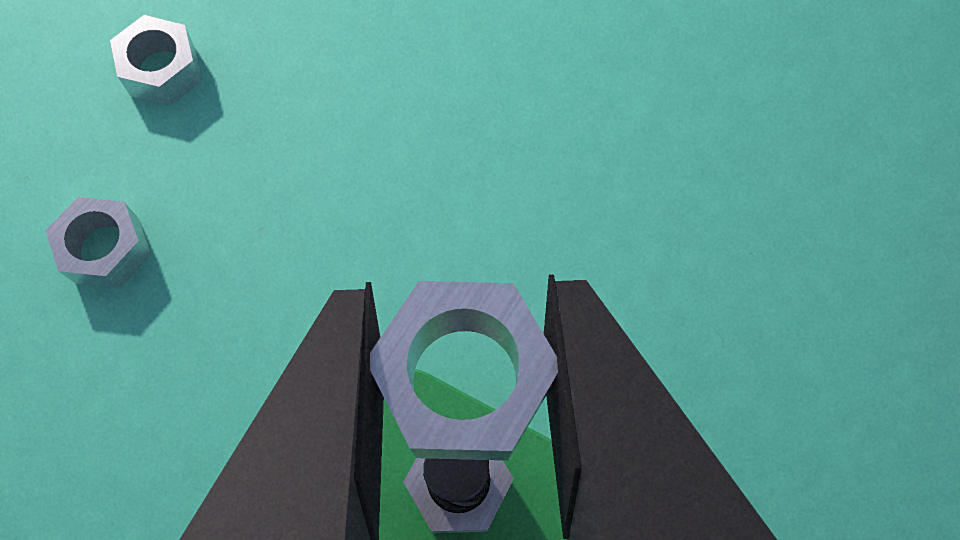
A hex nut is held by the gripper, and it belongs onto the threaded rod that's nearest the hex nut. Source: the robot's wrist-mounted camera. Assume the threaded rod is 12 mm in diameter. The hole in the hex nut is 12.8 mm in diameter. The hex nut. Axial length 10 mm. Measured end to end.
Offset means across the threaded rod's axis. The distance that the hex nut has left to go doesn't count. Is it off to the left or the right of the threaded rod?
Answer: right
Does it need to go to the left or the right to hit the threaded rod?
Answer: left
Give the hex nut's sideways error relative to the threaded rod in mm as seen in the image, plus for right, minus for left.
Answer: +2.0 mm
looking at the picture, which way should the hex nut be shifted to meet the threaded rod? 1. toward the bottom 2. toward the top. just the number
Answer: 1
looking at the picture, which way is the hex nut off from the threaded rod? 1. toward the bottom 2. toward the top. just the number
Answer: 2
